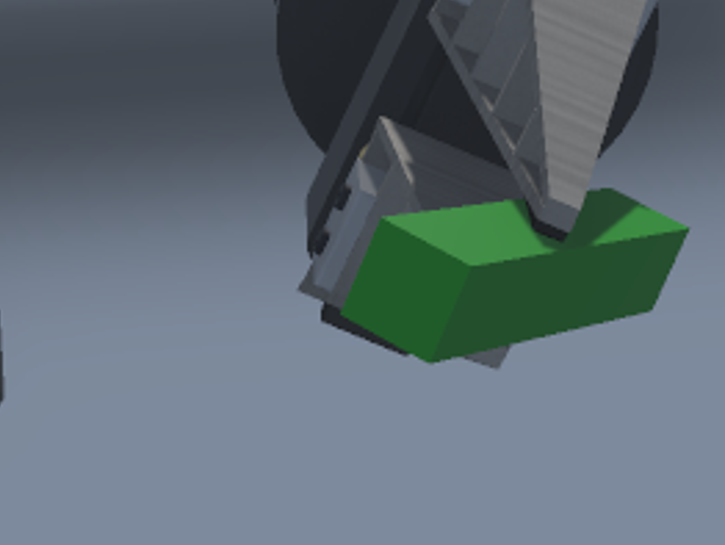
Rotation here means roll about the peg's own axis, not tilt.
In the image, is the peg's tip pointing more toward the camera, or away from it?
toward
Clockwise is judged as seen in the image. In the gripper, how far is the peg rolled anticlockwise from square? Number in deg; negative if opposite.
4
